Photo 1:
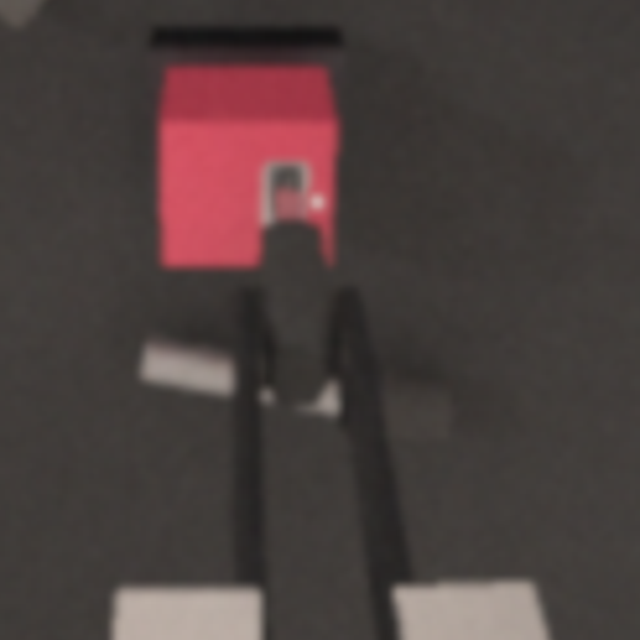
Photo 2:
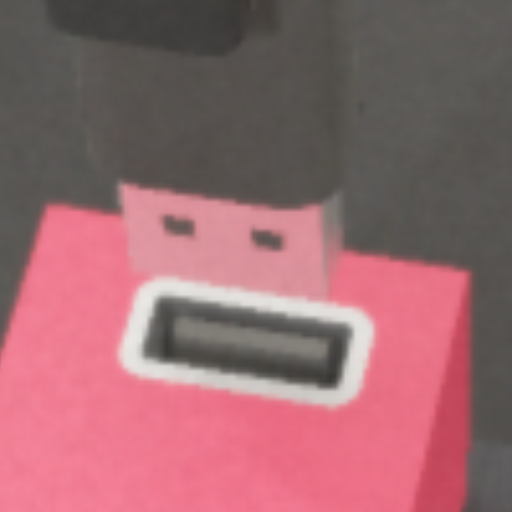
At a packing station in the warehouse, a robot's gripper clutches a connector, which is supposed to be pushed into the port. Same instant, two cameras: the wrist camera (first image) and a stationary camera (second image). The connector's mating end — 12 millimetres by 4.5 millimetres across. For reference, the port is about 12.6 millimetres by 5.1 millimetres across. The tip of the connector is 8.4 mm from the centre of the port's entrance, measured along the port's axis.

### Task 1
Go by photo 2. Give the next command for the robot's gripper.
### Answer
It's lined up and straight, so push it straight in.
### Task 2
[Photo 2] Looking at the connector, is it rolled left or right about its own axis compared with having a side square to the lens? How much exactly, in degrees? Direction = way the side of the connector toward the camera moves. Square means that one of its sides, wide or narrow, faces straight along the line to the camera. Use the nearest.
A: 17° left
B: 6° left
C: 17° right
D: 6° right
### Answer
A
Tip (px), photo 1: (288, 223)
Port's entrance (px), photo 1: (285, 201)
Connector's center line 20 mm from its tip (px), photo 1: (292, 287)
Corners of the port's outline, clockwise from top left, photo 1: (271, 167), (301, 167), (299, 234), (269, 234)
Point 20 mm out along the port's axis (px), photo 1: (290, 260)
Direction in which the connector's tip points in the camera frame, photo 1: [0.01, -0.44, 0.90]
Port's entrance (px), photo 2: (247, 342)
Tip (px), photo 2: (237, 260)
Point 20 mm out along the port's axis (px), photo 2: (228, 141)
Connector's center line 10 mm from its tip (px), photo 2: (227, 157)
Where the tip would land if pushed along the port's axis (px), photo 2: (245, 340)
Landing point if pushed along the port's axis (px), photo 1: (286, 200)
